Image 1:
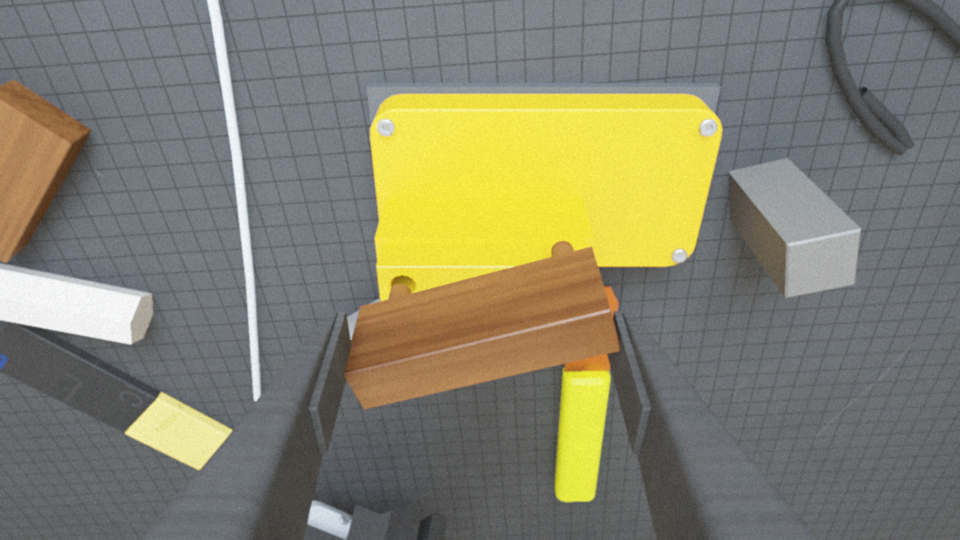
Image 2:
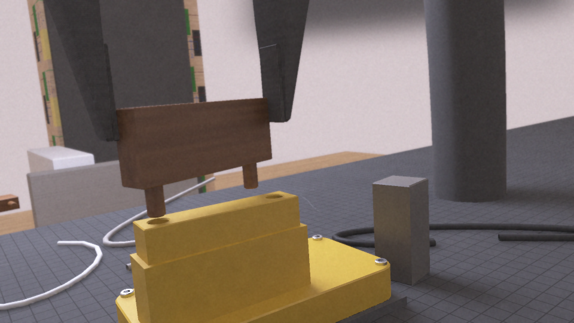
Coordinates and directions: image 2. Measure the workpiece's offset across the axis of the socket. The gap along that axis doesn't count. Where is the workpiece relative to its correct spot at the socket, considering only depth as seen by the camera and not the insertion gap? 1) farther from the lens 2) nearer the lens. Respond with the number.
1
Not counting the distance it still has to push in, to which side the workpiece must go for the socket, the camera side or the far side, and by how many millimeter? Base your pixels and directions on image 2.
To the camera side, 6 mm.
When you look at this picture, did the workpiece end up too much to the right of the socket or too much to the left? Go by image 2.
left
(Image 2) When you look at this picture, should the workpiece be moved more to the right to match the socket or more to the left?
right
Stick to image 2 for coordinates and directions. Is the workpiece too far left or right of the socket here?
left
